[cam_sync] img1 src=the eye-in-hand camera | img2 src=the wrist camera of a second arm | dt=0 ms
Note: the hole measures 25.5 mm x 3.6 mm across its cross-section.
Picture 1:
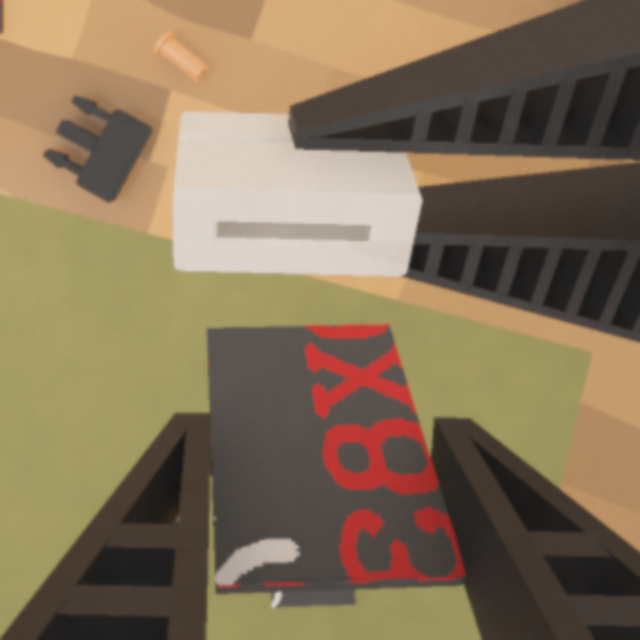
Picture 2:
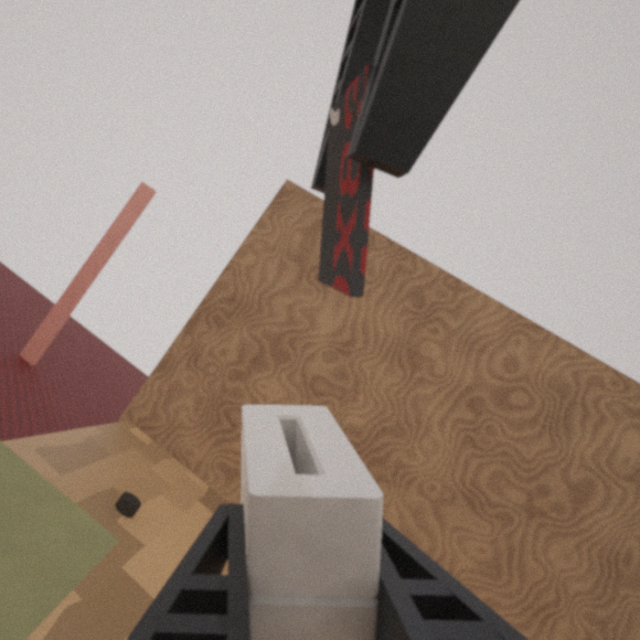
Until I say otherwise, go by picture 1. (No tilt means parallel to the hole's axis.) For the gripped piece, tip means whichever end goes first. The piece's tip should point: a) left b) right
b
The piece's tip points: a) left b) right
a
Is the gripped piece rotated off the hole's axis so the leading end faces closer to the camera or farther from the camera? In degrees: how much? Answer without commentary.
Farther, 1°
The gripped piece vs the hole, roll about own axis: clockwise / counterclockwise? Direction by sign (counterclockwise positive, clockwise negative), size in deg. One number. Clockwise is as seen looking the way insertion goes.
1
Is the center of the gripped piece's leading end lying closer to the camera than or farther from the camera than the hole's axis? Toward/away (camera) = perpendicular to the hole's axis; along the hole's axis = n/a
Closer
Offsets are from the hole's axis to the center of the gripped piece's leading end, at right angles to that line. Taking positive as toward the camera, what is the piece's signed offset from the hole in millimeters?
+6.6 mm
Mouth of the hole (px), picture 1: [293, 233]
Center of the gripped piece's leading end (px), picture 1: [297, 330]
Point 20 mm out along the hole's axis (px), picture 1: [303, 328]
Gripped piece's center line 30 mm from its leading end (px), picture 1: [337, 564]
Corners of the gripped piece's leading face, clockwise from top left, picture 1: [206, 326], [389, 322], [386, 334], [206, 338]
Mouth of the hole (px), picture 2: [296, 440]
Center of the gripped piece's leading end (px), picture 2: [337, 288]
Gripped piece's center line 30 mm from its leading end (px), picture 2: [351, 102]
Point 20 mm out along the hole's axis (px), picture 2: [300, 324]
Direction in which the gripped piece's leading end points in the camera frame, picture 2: [-0.04, 0.99, 0.15]
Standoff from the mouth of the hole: 26.1 mm
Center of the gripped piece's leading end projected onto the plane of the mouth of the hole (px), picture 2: [331, 436]
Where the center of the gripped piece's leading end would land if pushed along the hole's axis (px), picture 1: [285, 203]
